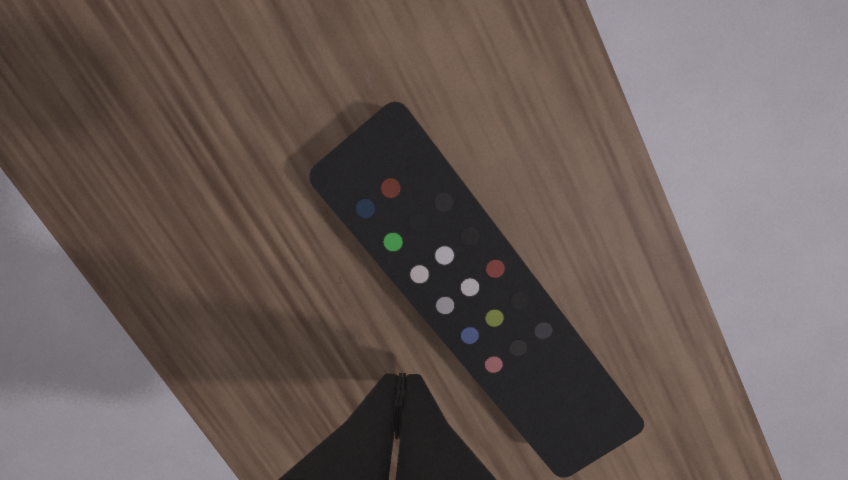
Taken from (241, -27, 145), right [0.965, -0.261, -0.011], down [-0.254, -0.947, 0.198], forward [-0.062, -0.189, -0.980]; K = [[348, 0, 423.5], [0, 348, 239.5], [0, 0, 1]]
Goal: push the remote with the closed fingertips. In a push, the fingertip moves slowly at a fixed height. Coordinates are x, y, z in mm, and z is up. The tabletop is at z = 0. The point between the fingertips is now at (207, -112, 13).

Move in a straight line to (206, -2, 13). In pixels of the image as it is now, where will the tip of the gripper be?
(318, 127)

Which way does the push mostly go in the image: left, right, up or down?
up

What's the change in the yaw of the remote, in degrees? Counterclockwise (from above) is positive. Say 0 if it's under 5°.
-10

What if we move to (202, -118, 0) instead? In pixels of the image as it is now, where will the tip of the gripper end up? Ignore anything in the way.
(396, 383)

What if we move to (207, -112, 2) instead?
(404, 372)
